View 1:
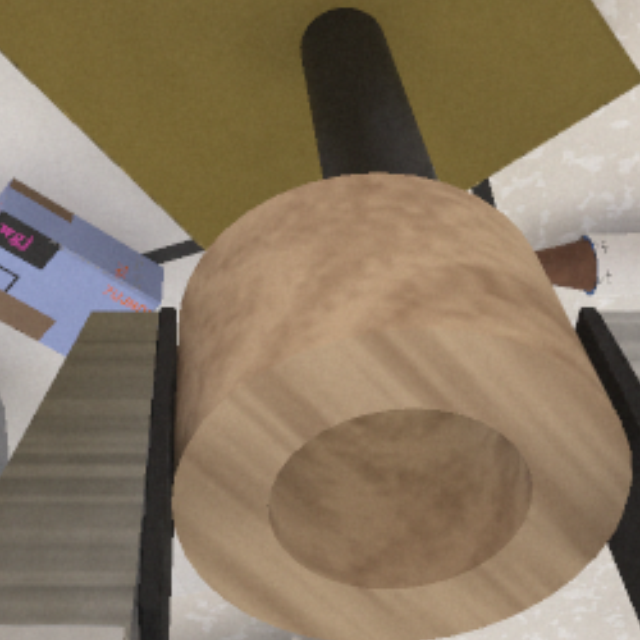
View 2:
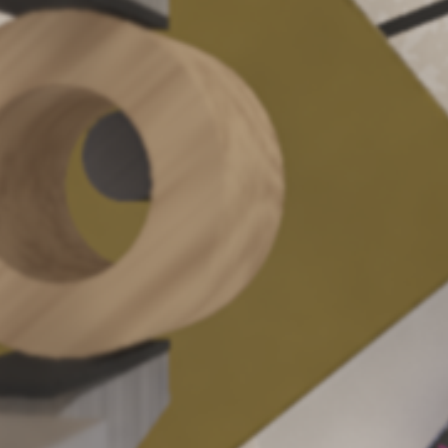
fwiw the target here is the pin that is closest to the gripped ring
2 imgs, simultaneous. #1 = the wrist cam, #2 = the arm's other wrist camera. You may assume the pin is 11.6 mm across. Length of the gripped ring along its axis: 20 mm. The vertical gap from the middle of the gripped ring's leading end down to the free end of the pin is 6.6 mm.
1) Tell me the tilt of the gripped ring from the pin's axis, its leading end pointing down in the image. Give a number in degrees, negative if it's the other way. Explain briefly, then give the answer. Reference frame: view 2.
Leading end at (143, 185)
10 mm back along its center line: (104, 184)
If it were straight, that would be at (106, 185)
The difference has a component of 0.8 px up in the image
At about 9.29 px/mm, that's 0.8 / 9.29 = 0.1 mm
Its tail end leans asin(0.1 / 10) = 1° that way, so its leading end points down in the image
Answer: 1
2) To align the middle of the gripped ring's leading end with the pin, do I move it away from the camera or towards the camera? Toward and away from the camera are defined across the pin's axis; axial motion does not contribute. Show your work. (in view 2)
View 2: leading end at (143, 185), pin at (125, 155)
View 1: leading end at (361, 327), pin at (395, 240)
Let g be the gap along the axis, d the offset away from view 2's camera, and s the offset downward in view 2
s ≈ 3.5 mm
In view 2 it looks -2.3 mm out along the axis: 0.41 g + 0.91 d - 0.03 s = -2.3
In view 1 it looks 7.1 mm out along the axis: 0.62 g - 0.74 d - 0.26 s = 7.1
Solving: g = 6.5 mm, d = -5.4 mm
Answer: Away
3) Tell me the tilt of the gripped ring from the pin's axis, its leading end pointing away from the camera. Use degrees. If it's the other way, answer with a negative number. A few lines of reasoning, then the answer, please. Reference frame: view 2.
If it were straight, the gripped ring would be seen about 23° from end-on
It's seen about 24° from end-on
Its tail end leans 24 - 23 = 1° away from the camera, so its leading end points towards the camera
Answer: -1
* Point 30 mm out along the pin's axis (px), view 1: (465, 500)
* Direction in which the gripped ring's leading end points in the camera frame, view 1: [-0.01, -0.48, 0.87]
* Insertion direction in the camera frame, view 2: [0.19, -0.02, 0.98]
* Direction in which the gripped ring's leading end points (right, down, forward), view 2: [0.21, -0.01, 0.98]
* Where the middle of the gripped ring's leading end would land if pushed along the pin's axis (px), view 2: (164, 185)
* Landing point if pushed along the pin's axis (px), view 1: (352, 282)
